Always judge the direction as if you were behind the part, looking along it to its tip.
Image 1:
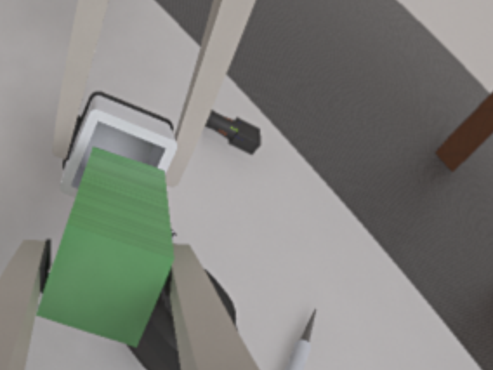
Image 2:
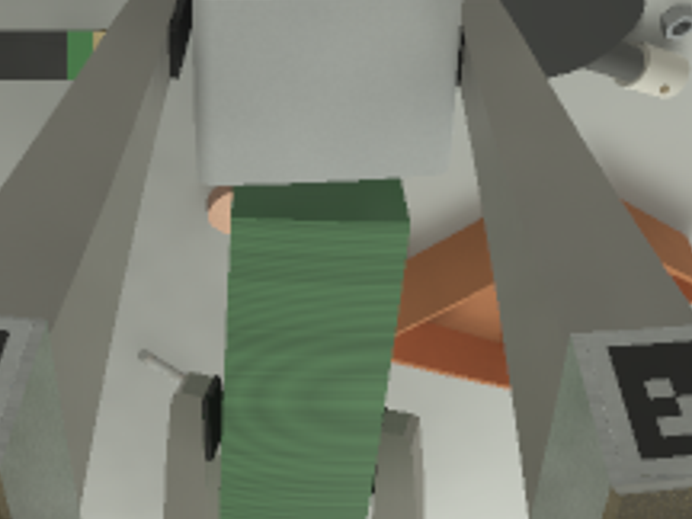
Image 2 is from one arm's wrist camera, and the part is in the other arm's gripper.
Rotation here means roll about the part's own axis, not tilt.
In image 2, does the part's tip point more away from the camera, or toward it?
Toward
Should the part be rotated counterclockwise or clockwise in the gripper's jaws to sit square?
Counterclockwise
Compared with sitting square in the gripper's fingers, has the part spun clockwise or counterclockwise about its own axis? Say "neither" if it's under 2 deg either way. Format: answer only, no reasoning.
Clockwise
